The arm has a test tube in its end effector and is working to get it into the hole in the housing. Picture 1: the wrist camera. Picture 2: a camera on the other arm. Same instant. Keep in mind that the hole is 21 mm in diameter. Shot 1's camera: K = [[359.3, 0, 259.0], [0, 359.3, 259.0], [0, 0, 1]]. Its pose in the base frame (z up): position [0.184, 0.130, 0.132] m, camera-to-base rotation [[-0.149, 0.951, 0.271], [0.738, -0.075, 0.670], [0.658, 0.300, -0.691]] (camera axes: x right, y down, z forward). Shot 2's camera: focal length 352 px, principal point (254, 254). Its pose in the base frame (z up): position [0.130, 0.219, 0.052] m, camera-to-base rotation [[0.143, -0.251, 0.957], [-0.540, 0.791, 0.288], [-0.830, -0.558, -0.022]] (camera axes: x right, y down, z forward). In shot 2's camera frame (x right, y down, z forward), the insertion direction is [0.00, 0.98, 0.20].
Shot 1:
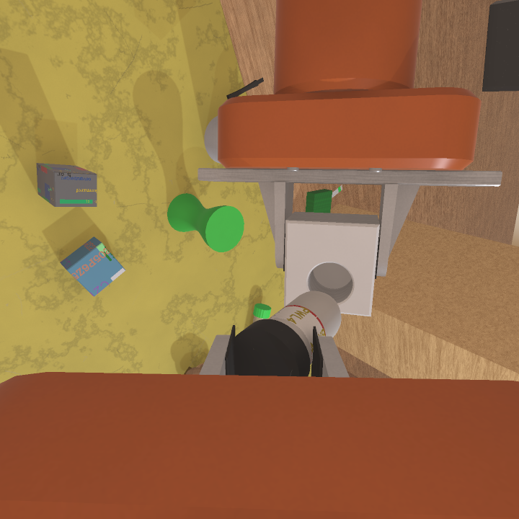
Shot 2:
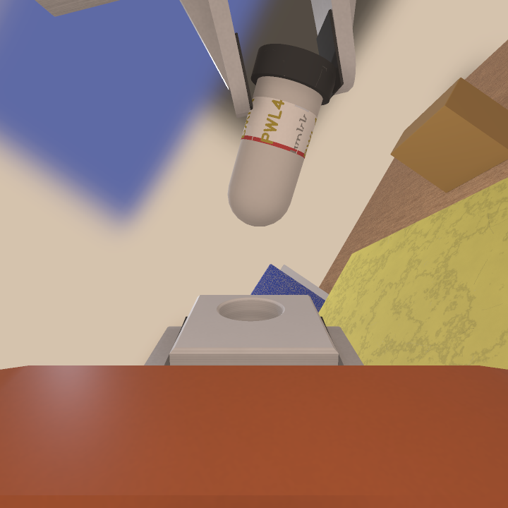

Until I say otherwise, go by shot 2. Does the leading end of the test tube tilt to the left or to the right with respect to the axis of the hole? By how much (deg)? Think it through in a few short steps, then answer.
Leading end at (250, 224)
30 mm back along its center line: (278, 128)
If it were straight, that would be at (250, 124)
The difference has a component of 28.2 px to the right
At about 3.36 px/mm, that's 28.2 / 3.36 = 8.4 mm
Its back end leans asin(8.4 / 30) = 16° that way, so its leading end points to the left
So: 16° left

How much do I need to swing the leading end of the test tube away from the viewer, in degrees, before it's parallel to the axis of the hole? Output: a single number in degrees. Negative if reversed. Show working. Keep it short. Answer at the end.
If it were straight, the test tube would be seen about 83° from end-on
It's seen about 83° from end-on
Its back end leans 83 - 83 = 0°
So: 0

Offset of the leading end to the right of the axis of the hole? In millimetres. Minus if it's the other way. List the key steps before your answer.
Leading end at (250, 224), hole at (250, 308)
Gap along the axis ≈ 27.6 mm
Pushed straight in, it lands at (251, 308)
Its miss has a component of 0.3 px to the right
Scale that way ≈ 3.03 px/mm
Offset = 0.3 / 3.03 = 0.1 mm
So: 0.1
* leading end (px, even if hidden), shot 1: (324, 307)
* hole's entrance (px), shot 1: (329, 284)
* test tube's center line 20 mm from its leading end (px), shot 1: (303, 327)
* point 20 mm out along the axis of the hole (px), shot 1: (326, 300)
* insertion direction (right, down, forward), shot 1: [0.26, -0.28, 0.92]
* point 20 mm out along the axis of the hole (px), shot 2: (250, 248)
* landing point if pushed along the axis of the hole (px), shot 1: (329, 284)

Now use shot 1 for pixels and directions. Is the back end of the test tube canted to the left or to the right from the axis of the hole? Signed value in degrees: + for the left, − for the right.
16
